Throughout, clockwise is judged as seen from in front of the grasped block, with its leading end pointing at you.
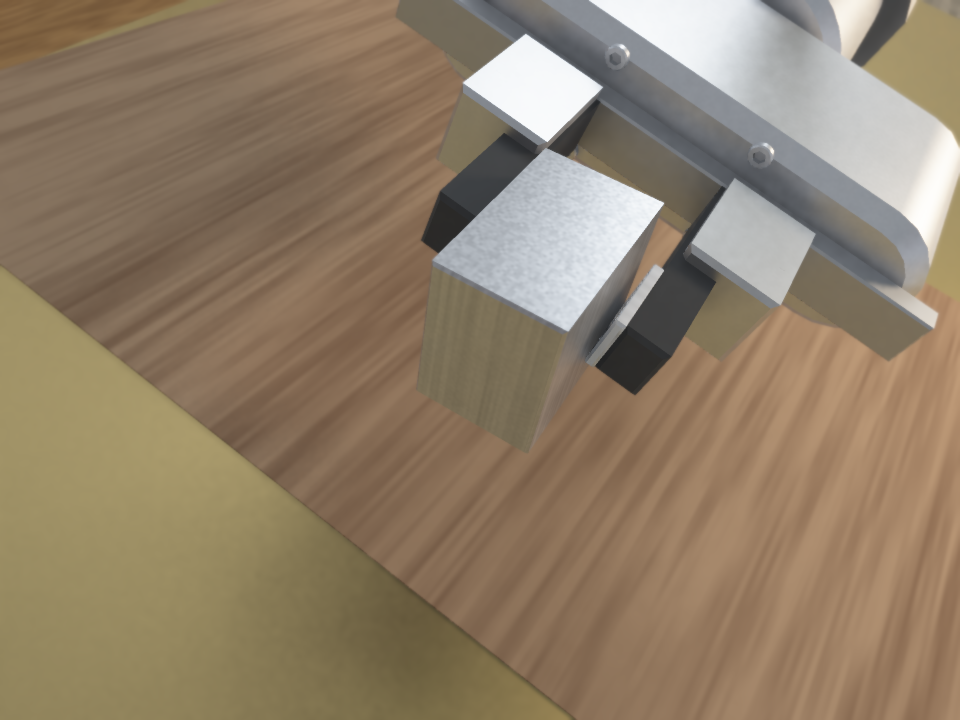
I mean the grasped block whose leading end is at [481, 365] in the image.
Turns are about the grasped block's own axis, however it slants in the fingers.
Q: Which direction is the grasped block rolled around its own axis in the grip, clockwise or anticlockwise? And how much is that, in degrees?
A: 12° anticlockwise
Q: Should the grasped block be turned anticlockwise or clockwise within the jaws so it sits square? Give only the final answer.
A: clockwise
